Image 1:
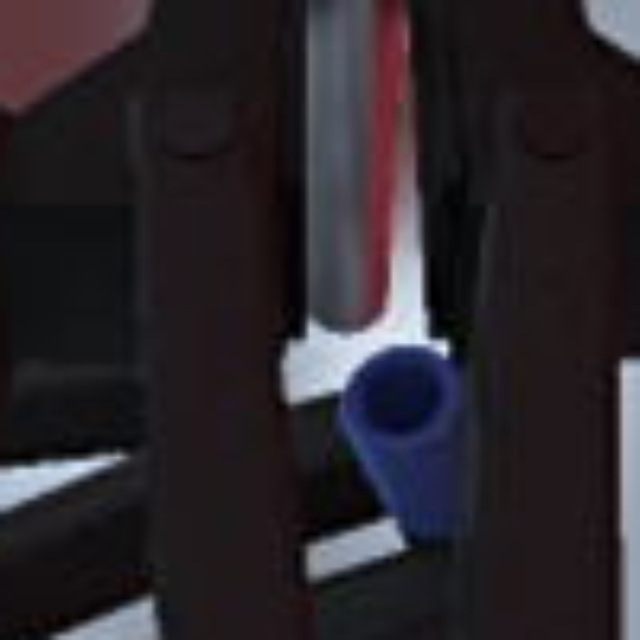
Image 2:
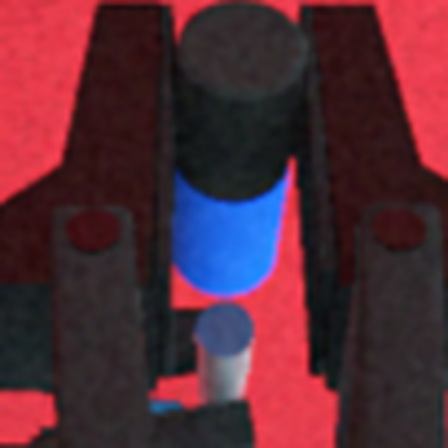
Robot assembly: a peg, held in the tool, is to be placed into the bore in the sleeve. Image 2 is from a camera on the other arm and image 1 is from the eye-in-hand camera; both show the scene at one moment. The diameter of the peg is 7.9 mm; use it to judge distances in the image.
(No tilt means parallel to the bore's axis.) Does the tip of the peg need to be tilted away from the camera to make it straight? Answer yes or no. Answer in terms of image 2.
yes

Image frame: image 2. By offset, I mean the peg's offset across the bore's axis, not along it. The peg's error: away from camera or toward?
Toward the camera.

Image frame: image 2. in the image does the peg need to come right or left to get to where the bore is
left

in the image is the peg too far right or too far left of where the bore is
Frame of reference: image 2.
too far right
